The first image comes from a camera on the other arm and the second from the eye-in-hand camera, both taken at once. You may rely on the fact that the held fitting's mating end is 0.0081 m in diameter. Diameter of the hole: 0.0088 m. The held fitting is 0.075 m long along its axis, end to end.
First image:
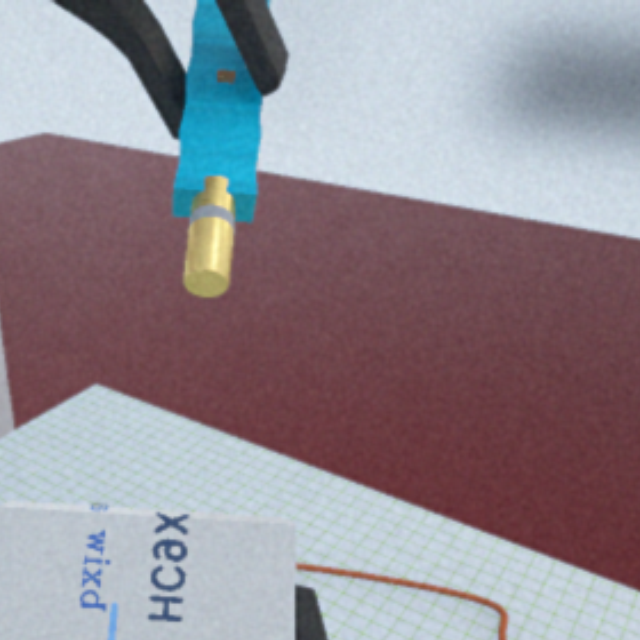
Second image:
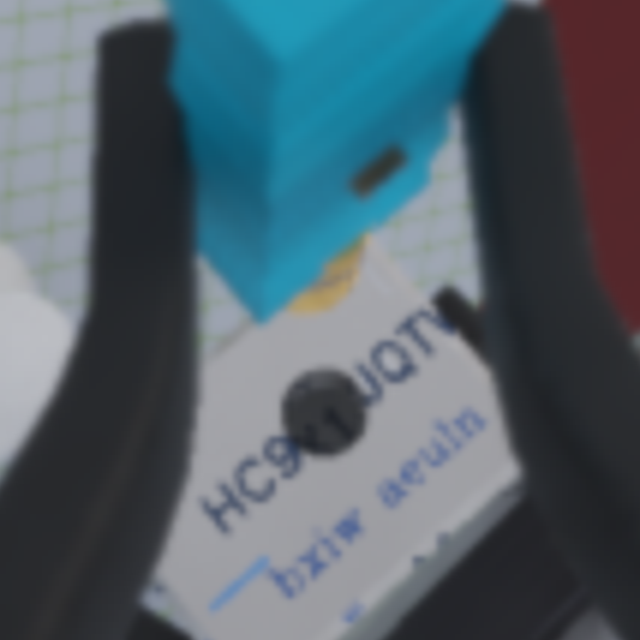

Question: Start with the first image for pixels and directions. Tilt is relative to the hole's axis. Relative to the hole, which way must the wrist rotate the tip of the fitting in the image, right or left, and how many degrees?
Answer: Right, 2 degrees

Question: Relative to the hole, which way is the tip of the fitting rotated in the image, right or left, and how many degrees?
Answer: Left, 2 degrees

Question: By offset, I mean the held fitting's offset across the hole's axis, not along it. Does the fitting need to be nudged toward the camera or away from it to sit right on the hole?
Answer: Toward it

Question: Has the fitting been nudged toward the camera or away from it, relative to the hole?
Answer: Away from it

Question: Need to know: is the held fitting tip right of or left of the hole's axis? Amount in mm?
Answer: 3 mm right

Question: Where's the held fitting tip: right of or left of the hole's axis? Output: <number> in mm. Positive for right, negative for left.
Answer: 3
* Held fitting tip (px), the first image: (206, 283)
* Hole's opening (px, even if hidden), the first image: (175, 544)
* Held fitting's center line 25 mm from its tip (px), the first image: (217, 167)
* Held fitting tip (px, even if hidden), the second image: (305, 261)
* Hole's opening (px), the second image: (324, 412)
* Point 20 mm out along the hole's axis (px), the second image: (324, 387)
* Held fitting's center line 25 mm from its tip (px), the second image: (317, 185)
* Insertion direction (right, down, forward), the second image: [-0.02, 0.35, 0.94]
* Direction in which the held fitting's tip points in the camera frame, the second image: [-0.06, 0.35, 0.93]
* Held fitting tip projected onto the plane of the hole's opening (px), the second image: (311, 355)
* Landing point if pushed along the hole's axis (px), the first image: (190, 555)

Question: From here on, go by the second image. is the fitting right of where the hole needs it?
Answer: no
